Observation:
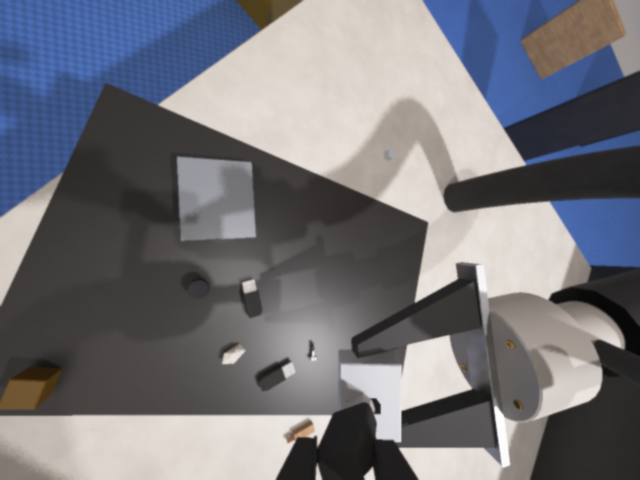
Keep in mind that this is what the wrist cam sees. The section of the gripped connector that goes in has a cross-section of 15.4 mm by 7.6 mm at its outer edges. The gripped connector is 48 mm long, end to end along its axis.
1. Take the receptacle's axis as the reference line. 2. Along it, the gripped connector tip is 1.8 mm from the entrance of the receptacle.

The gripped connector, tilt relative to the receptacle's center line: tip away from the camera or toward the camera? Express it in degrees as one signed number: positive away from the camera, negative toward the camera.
12

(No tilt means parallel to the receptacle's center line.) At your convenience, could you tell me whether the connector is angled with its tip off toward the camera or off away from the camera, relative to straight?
Away

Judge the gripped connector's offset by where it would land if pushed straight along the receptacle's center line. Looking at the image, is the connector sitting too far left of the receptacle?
Yes

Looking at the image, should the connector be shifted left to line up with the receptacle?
No

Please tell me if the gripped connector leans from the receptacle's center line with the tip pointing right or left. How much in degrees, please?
11° right

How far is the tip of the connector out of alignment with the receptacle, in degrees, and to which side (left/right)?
11 degrees, right

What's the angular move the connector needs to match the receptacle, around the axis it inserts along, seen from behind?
25 degrees clockwise

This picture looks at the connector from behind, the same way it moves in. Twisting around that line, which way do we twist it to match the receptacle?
Clockwise.

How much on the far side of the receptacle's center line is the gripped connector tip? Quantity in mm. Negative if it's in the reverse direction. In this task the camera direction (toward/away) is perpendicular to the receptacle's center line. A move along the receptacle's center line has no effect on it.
-2

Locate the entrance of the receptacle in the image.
(365, 405)

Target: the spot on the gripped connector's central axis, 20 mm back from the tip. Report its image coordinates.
(352, 425)

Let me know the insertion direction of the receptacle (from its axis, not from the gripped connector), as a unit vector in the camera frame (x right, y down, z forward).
[0.01, 0.04, 1.00]

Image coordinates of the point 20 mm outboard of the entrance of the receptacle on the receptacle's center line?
(371, 435)

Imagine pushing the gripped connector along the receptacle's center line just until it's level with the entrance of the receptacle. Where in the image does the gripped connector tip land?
(357, 402)
